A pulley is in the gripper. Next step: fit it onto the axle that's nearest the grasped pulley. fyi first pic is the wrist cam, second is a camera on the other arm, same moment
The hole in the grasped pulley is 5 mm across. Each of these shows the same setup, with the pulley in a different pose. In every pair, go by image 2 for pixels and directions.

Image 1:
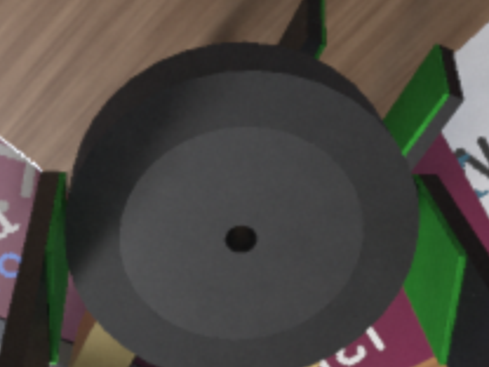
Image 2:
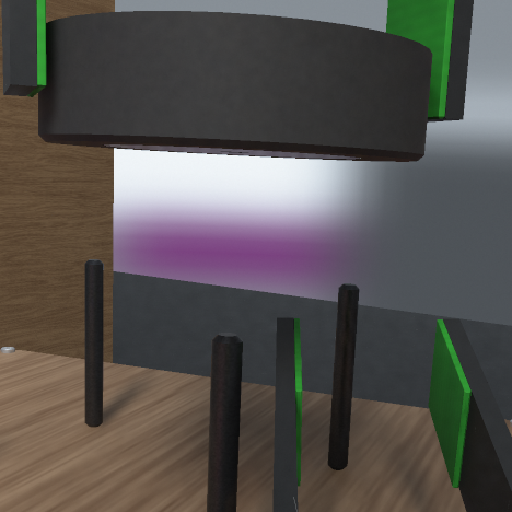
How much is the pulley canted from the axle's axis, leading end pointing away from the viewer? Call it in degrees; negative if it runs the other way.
0
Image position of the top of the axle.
(227, 334)
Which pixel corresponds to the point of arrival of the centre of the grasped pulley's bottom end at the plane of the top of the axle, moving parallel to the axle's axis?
(227, 334)

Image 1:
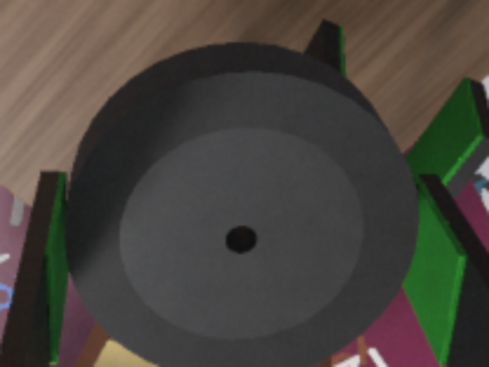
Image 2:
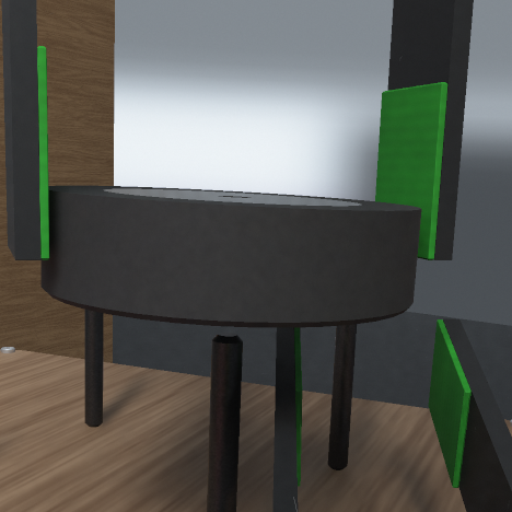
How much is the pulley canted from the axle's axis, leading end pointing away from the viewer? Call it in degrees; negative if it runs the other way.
0
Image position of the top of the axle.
(227, 334)
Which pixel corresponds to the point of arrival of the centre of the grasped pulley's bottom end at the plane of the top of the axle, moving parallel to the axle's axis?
(228, 334)

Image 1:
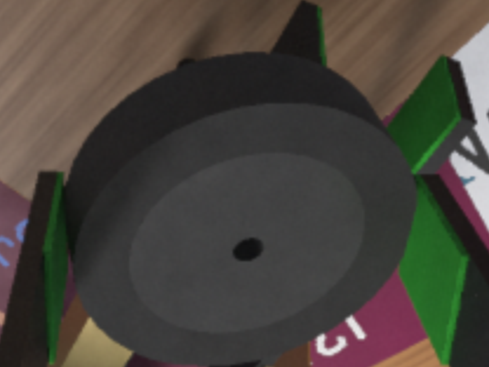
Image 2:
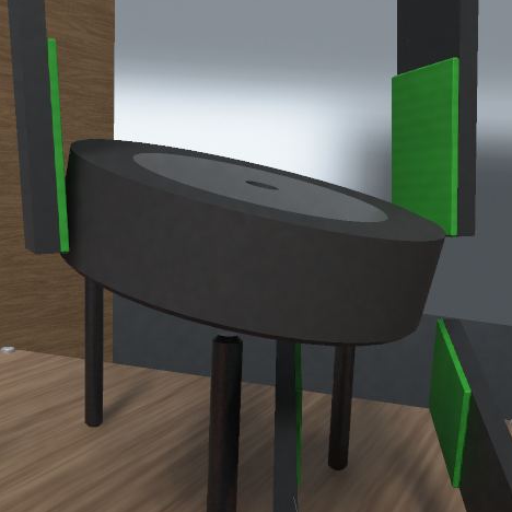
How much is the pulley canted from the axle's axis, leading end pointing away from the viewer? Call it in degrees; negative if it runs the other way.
7
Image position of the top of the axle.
(227, 334)
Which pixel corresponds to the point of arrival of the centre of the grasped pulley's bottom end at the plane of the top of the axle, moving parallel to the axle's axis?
(238, 334)

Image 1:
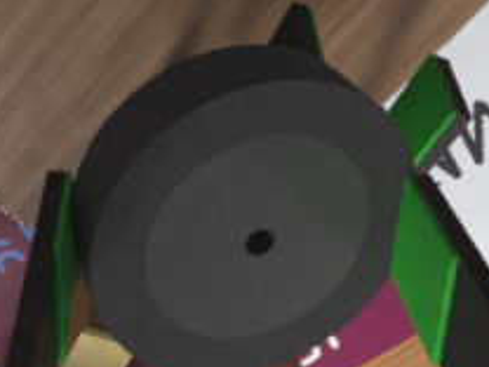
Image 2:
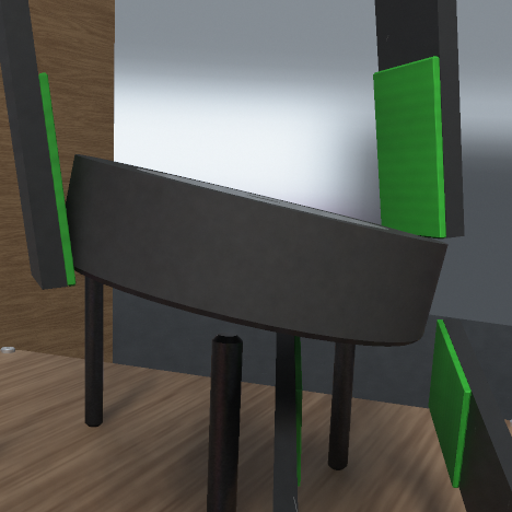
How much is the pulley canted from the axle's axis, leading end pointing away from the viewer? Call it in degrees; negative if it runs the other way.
-1
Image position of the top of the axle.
(227, 334)
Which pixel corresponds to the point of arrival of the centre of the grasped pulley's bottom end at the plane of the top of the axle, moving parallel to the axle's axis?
(240, 336)

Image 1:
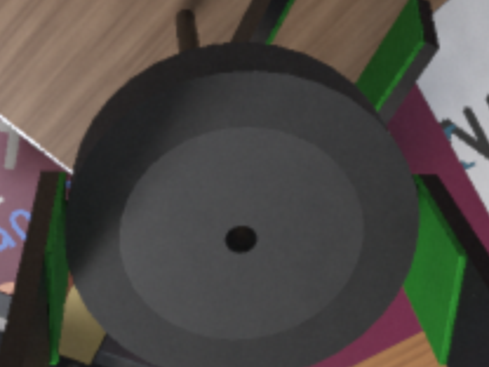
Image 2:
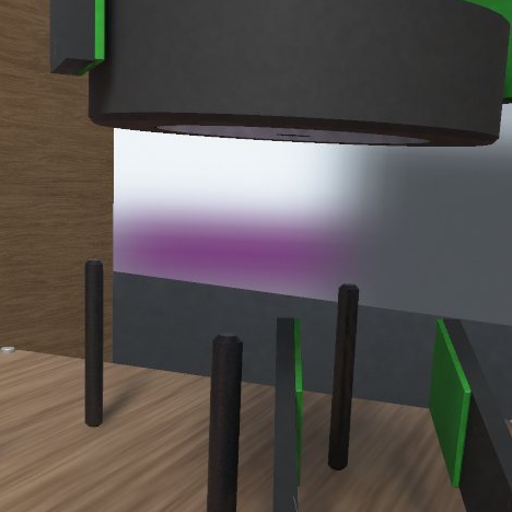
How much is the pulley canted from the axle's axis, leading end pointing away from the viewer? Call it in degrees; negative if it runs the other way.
0
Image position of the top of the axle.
(227, 334)
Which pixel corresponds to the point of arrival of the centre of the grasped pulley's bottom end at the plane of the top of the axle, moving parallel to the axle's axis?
(282, 346)

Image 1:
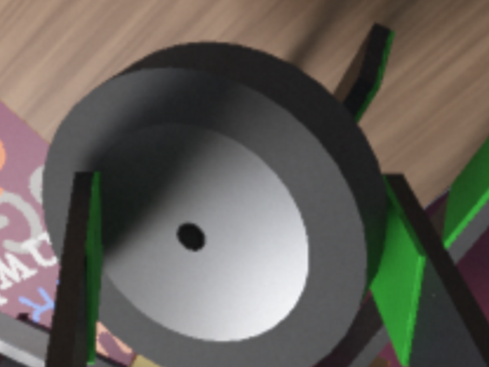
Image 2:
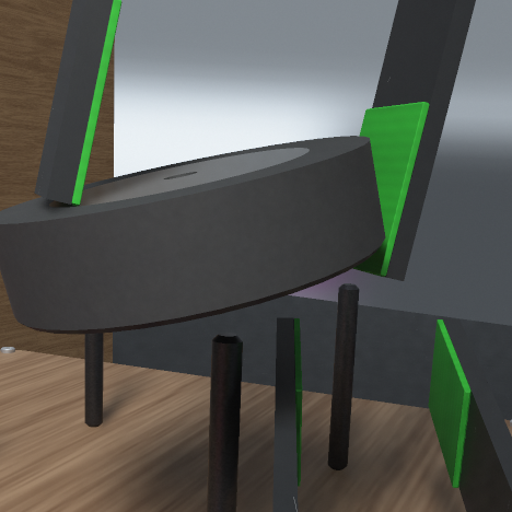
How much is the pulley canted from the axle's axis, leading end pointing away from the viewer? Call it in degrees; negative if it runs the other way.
5
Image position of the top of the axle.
(227, 334)
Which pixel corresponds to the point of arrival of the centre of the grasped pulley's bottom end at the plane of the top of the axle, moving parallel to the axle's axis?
(200, 335)
